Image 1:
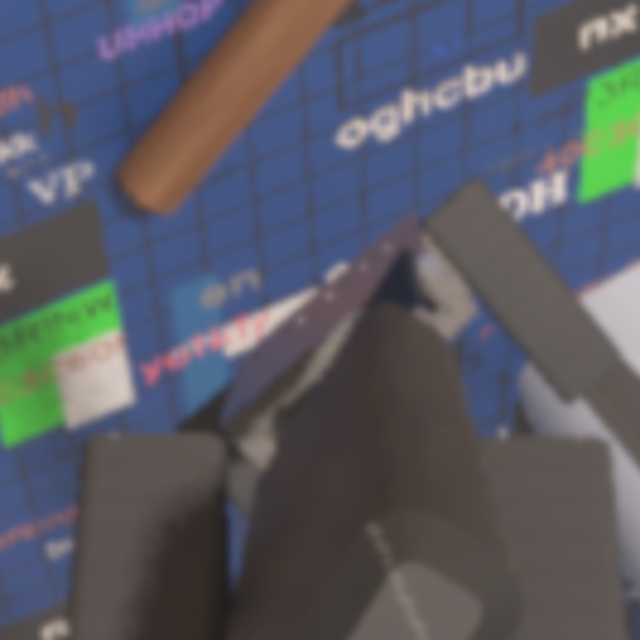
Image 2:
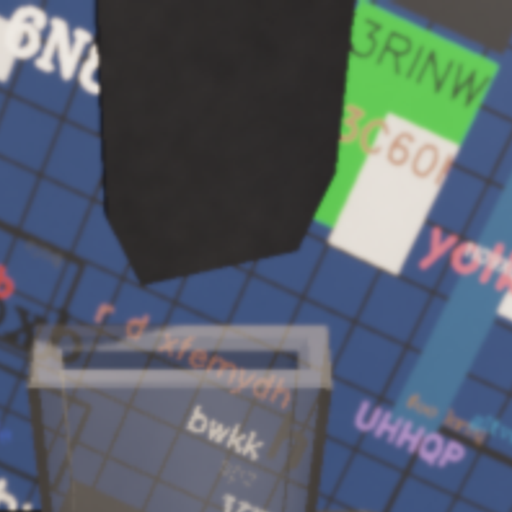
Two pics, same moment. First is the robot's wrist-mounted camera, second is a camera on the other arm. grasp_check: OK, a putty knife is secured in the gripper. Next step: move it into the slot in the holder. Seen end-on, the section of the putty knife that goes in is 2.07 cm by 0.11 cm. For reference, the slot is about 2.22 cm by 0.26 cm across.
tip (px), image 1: [352, 330]
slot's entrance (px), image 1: [348, 370]
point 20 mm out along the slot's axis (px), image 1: [347, 398]
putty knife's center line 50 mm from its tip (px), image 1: [353, 405]
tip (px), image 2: [219, 266]
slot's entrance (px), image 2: [179, 353]
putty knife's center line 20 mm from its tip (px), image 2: [226, 65]
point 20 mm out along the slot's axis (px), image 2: [180, 171]
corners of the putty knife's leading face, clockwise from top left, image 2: [140, 282], [295, 247], [297, 251], [141, 286]
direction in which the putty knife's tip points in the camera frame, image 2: [0.01, 0.59, 0.81]
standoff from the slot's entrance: 0.72 cm
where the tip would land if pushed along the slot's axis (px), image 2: [217, 326]
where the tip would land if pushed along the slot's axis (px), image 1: [352, 321]

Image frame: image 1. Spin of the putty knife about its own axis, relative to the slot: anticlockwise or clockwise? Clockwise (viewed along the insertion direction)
anticlockwise

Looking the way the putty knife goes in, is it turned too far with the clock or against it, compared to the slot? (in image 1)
Against it

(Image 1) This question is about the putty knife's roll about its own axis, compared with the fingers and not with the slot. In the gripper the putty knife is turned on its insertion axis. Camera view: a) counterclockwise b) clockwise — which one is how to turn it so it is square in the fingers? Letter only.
a

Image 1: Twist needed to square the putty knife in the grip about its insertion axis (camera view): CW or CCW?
CCW

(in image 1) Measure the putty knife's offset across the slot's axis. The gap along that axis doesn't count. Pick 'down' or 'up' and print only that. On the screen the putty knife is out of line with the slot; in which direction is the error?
up

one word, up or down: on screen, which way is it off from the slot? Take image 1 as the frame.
up
